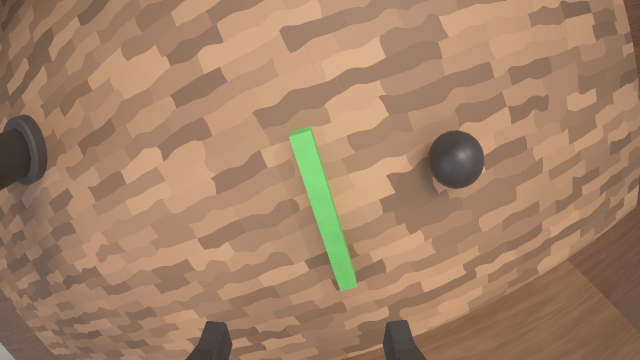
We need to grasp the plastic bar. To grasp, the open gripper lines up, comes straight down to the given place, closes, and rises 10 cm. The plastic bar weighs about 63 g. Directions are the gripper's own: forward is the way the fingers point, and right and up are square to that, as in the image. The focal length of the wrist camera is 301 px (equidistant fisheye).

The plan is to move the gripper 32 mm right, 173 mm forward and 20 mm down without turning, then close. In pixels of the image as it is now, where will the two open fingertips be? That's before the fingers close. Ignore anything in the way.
(316, 197) and (379, 196)

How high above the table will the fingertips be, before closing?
14 mm

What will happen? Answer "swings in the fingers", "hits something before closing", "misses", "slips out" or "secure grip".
hits something before closing

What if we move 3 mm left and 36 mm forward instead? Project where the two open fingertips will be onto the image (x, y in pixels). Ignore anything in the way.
(239, 276) and (362, 275)

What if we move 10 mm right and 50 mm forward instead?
(271, 259) and (384, 256)

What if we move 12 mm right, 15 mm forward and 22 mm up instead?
(258, 265) and (413, 260)

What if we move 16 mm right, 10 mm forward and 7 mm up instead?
(273, 304) and (422, 297)

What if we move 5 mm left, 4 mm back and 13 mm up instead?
(206, 315) and (376, 317)

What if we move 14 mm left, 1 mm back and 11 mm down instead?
(202, 349) and (345, 355)
